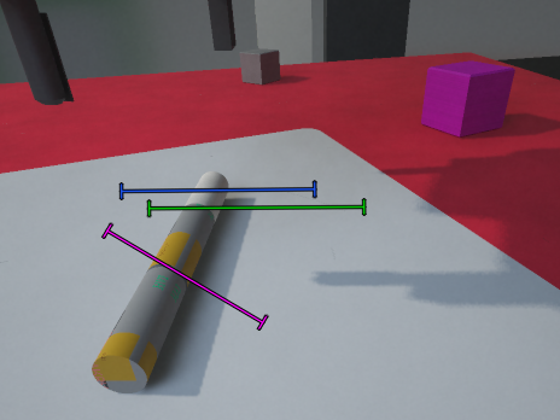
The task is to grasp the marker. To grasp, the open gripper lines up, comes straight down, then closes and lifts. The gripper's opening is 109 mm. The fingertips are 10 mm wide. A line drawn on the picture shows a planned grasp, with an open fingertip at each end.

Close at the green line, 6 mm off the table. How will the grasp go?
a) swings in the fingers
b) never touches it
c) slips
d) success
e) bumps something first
d
